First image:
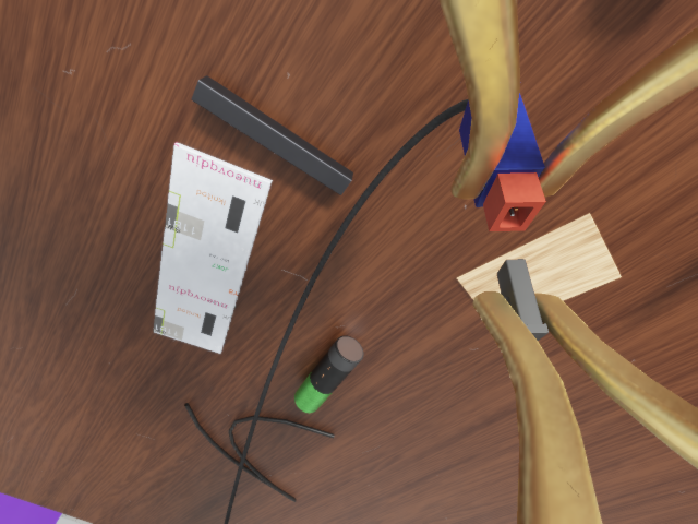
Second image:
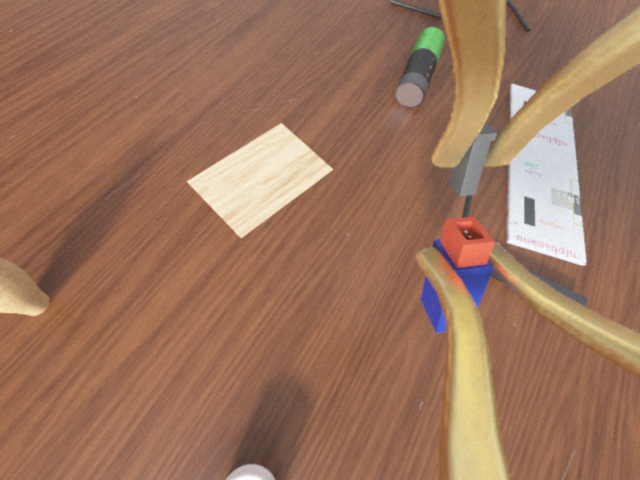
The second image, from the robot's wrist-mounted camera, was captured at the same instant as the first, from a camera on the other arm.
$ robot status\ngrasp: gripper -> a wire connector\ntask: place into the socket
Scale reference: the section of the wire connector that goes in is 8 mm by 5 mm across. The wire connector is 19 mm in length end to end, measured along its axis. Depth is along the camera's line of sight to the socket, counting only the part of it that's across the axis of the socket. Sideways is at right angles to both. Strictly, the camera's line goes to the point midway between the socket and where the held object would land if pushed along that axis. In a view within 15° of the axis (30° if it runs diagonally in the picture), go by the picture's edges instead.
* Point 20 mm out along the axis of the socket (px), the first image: (536, 293)

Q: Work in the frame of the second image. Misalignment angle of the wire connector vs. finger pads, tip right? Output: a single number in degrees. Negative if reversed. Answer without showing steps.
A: 0
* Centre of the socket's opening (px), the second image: (469, 230)

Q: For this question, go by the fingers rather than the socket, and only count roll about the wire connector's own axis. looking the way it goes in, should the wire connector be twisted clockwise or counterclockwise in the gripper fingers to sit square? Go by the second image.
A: clockwise

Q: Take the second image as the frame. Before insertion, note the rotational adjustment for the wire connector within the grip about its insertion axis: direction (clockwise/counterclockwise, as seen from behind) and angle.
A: Clockwise, 10°
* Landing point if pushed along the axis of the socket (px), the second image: (455, 212)
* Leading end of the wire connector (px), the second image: (461, 189)
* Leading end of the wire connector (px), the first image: (510, 266)
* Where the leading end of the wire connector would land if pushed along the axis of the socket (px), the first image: (503, 237)

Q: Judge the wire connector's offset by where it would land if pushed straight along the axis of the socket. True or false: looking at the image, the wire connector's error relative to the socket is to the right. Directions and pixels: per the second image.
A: False

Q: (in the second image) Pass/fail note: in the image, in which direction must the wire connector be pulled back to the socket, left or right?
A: Right
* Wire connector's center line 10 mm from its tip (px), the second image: (469, 158)
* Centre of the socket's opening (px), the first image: (515, 217)

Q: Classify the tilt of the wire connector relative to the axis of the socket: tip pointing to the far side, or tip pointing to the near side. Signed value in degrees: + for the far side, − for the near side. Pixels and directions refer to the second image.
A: 0
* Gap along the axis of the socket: 8.5 mm
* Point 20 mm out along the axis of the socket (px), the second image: (487, 168)
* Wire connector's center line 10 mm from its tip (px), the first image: (519, 302)

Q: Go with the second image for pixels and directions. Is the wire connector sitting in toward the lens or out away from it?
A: out
